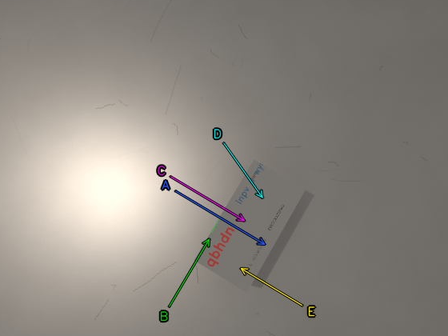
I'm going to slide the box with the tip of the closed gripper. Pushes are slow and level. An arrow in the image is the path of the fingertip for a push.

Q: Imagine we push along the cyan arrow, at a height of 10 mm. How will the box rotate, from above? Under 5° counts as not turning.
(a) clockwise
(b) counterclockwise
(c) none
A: a
